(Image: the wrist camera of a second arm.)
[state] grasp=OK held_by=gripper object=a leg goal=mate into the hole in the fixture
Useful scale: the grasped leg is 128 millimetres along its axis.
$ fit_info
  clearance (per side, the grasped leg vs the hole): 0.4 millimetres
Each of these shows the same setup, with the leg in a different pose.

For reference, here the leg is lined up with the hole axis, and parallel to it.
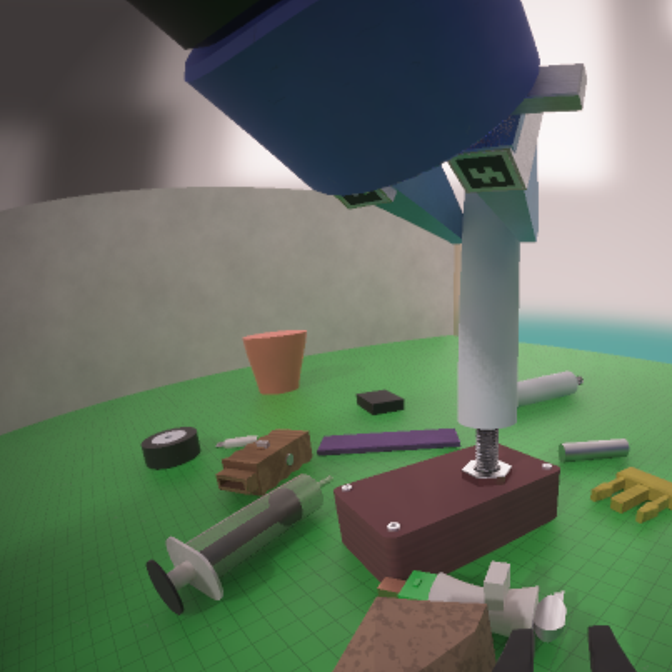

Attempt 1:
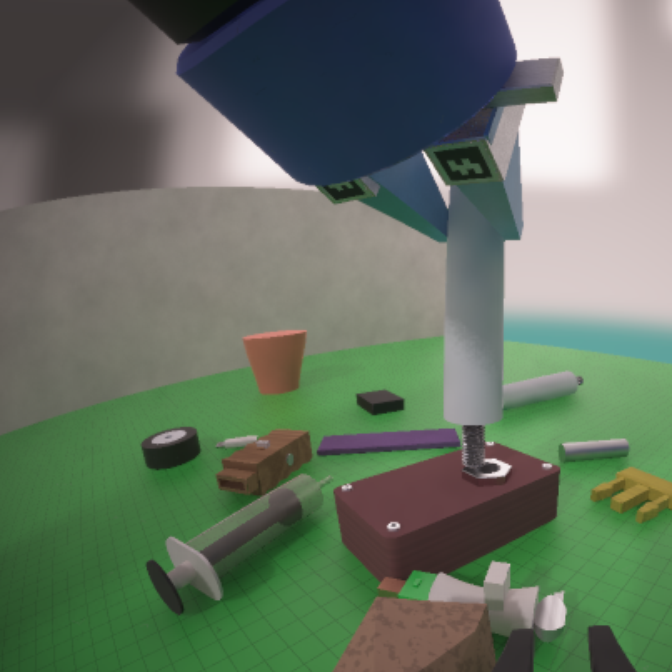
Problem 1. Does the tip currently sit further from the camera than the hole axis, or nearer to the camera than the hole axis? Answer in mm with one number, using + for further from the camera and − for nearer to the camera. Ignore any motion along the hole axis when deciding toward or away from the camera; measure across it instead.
2.0
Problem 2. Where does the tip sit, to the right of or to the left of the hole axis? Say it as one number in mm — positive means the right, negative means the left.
-5.8
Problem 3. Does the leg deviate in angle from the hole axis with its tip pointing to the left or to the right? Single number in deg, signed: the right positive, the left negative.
0

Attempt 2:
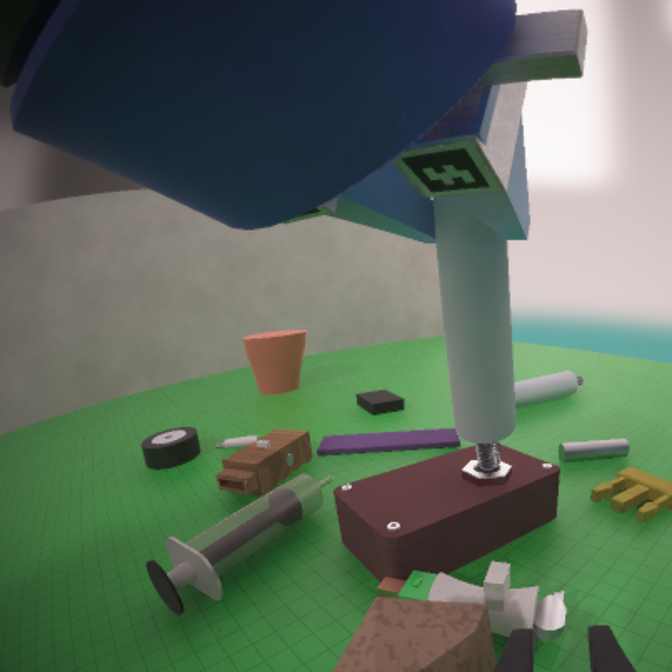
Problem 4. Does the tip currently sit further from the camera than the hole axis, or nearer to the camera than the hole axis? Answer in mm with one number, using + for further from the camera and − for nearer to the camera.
1.2
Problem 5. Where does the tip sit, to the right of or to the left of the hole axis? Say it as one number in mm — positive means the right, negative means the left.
0.9
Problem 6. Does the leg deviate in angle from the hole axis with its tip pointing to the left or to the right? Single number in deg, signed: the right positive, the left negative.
4

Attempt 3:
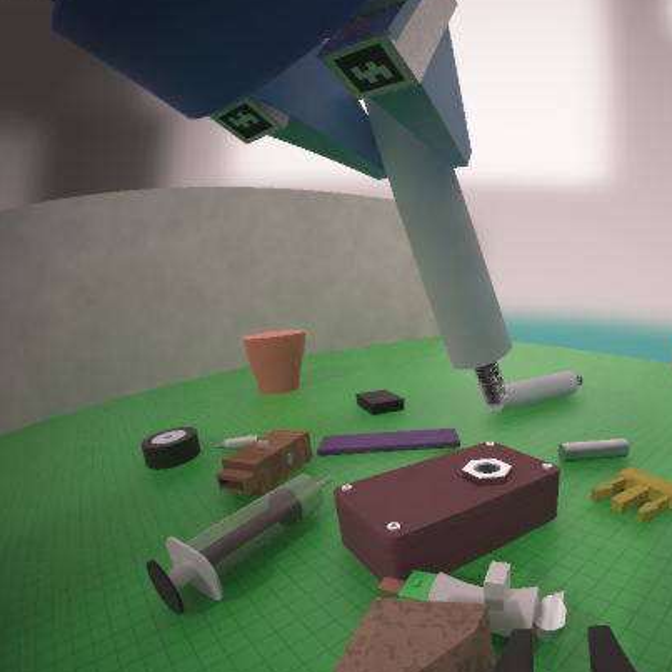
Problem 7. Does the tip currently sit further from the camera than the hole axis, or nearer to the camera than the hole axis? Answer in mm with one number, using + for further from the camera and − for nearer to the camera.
1.4
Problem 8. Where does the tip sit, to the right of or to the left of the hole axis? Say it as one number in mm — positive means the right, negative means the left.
3.8
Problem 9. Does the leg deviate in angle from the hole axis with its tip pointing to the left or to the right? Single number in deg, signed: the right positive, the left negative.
18

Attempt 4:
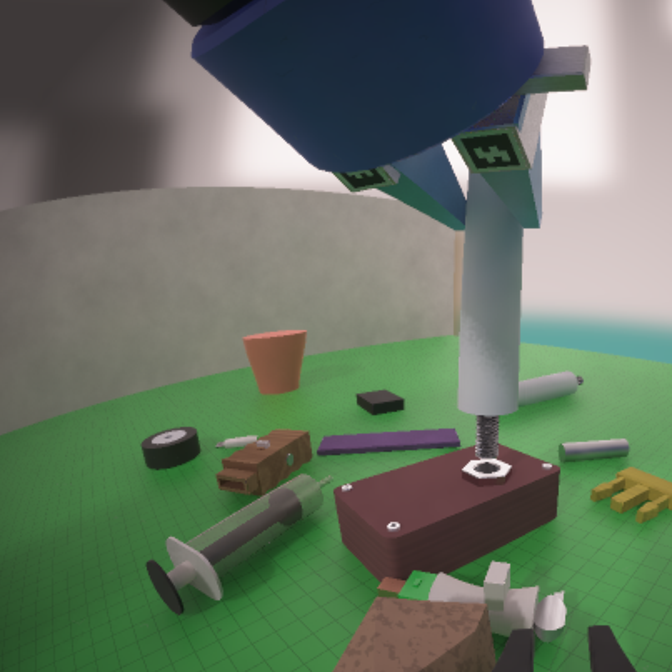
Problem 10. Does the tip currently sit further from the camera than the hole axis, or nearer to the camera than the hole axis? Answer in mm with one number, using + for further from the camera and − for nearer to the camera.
-0.1
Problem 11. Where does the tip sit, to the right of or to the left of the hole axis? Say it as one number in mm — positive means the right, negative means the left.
-0.1
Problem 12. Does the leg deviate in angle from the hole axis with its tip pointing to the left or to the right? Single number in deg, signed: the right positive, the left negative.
-1
